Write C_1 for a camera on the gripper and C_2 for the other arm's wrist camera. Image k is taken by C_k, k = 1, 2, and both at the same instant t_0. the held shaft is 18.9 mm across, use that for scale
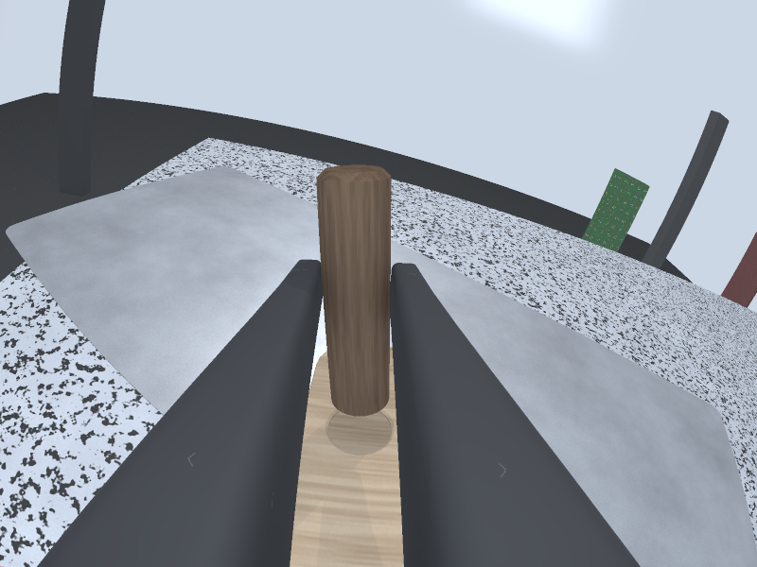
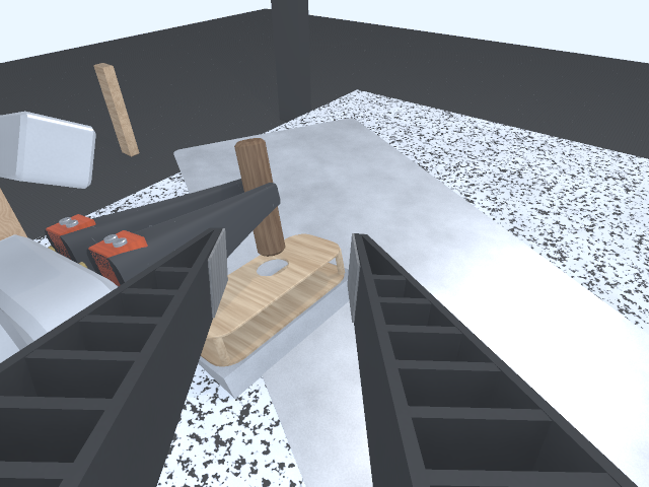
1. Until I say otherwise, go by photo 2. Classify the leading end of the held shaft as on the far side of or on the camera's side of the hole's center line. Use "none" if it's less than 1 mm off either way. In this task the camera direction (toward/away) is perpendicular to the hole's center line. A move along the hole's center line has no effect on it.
Far side
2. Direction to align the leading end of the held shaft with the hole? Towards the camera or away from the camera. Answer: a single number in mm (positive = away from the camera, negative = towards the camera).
-2.2
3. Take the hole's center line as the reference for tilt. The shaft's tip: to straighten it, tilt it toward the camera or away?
Away, by 7°.
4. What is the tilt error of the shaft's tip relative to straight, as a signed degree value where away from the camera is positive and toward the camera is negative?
-7°
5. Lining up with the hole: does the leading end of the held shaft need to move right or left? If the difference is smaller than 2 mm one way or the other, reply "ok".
Left
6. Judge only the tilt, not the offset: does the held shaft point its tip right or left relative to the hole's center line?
Left
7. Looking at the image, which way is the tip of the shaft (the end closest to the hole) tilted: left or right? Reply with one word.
left
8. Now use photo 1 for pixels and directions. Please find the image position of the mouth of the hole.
(359, 427)
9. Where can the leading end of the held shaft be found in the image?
(360, 401)
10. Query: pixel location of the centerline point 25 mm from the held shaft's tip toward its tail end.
(358, 337)
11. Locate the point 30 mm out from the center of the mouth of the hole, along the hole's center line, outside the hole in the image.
(362, 362)
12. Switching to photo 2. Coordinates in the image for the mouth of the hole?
(271, 266)
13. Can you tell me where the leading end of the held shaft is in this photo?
(272, 251)
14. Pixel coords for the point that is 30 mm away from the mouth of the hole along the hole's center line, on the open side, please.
(261, 227)
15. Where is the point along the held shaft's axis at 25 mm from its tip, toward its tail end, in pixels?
(264, 216)
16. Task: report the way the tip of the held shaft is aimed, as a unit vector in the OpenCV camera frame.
[0.14, 0.92, 0.38]
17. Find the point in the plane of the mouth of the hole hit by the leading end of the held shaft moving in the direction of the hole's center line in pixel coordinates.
(275, 263)
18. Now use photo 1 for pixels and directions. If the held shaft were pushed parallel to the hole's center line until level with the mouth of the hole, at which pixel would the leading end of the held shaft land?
(359, 419)
